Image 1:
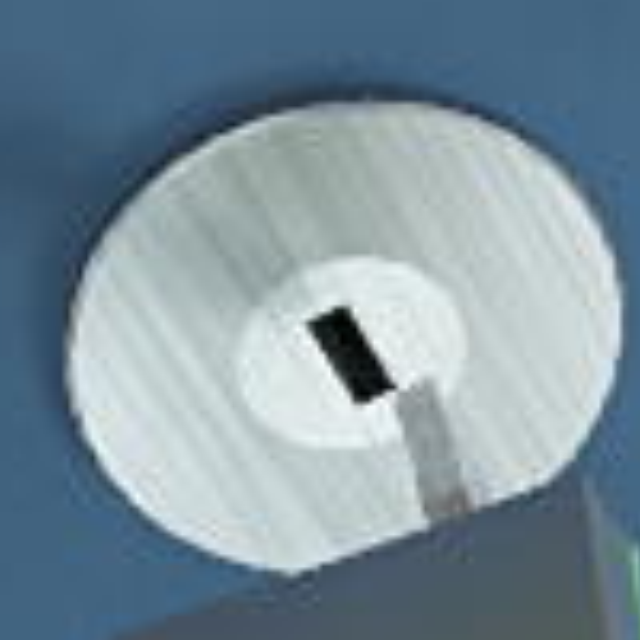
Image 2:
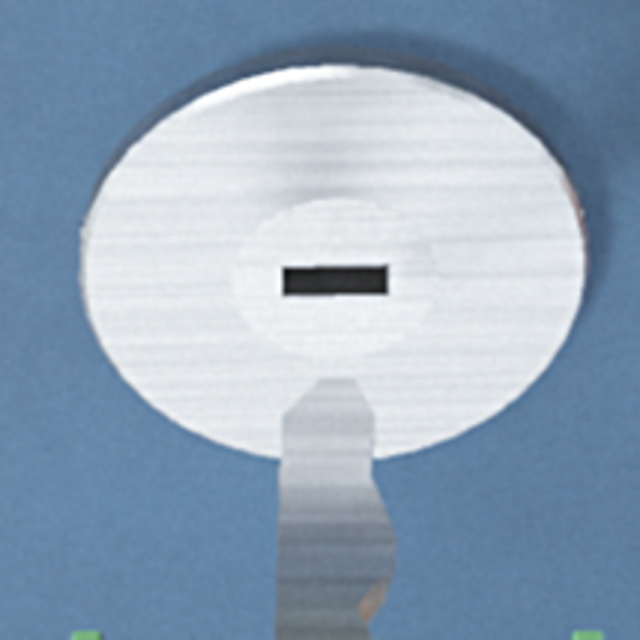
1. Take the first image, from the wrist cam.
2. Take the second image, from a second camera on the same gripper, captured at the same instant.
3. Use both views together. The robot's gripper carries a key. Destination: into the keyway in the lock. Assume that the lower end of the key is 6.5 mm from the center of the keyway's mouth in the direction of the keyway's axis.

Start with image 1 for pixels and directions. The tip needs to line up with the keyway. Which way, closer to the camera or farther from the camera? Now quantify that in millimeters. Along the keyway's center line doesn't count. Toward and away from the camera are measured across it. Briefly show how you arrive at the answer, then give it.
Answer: Image 1: tip at (421, 396), keyway at (351, 355)
Image 2: tip at (337, 392), keyway at (335, 280)
Let g be the gap along the axis, d the offset away from image 1's camera, and s the offset to the right in image 1
s ≈ 2.8 mm
In image 1 it looks 3.0 mm out along the axis: 0.55 g + 0.84 d - 0.02 s = 3.0
In image 2 it looks 6.4 mm out along the axis: 0.65 g - 0.18 d + 0.74 s = 6.4
Solving: g = 6.5 mm, d = -0.6 mm
=> farther, 0.6 mm
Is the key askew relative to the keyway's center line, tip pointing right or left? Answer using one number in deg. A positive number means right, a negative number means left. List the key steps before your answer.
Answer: Tip at (421, 396)
10 mm back along its center line: (460, 510)
If it were straight, that would be at (457, 506)
The difference has a component of 1.3 px right
At about 20.99 px/mm, that's 1.3 / 20.99 = 0.1 mm
Its back end leans asin(0.1 / 10) = 1° that way, so its tip points left
=> -1
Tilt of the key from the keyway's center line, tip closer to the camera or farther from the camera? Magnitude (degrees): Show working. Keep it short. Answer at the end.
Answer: Tip at (421, 396)
10 mm back along its center line: (460, 510)
If it were straight, that would be at (457, 506)
The difference has a component of 5.3 px farther from the camera
At about 16.23 px/mm, that's 5.3 / 16.23 = 0.3 mm
Its back end leans asin(0.3 / 10) = 2° that way, so its tip points closer to the camera
=> closer, 2°
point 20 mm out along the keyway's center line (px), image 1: (416, 574)
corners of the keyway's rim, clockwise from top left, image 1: (303, 322), (345, 301), (398, 388), (357, 408)
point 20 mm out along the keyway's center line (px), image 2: (347, 533)
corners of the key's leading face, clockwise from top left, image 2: (321, 377), (354, 377), (354, 406), (321, 406)
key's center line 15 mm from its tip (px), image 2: (337, 594)
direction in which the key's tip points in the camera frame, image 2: [0.00, -0.52, 0.86]
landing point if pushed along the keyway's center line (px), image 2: (334, 317)
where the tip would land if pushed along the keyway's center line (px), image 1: (399, 332)
